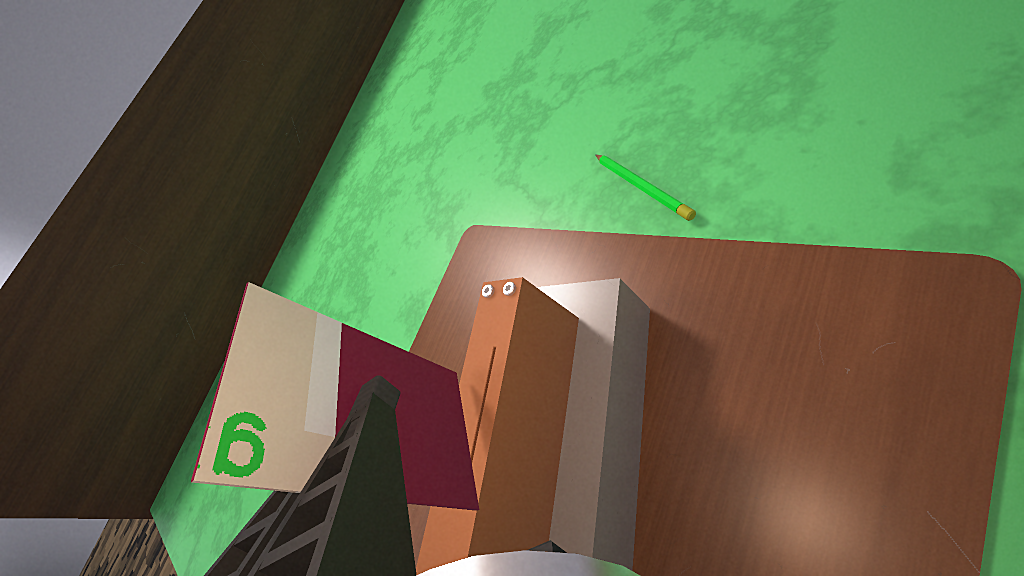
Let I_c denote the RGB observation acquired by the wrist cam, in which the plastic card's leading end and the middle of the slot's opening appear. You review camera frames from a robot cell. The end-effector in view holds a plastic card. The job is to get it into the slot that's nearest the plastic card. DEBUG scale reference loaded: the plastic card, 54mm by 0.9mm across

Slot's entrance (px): [480, 412]
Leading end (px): [466, 433]
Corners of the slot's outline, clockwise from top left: [493, 349], [495, 349], [467, 484], [464, 483]
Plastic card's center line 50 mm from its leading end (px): [354, 401]
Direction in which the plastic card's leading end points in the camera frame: [0.59, 0.44, 0.68]
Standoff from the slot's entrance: 0.63 cm
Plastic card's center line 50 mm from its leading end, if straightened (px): [351, 408]
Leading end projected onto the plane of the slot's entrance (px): [477, 436]
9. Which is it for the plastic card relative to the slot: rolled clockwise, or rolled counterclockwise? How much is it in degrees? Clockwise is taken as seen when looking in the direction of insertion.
Counterclockwise, 32 degrees
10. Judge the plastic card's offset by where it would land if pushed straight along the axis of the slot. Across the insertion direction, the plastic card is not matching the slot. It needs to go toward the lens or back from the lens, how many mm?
Back from the lens, 1.2 mm.
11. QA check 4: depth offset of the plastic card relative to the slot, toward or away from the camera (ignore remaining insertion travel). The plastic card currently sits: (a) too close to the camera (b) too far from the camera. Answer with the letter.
a
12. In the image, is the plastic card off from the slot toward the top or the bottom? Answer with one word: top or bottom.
bottom
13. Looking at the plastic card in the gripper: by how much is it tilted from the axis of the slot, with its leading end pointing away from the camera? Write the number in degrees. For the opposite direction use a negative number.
0
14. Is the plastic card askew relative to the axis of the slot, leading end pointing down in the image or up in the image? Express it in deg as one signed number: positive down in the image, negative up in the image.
2
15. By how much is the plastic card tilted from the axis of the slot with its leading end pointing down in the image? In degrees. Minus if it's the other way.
2
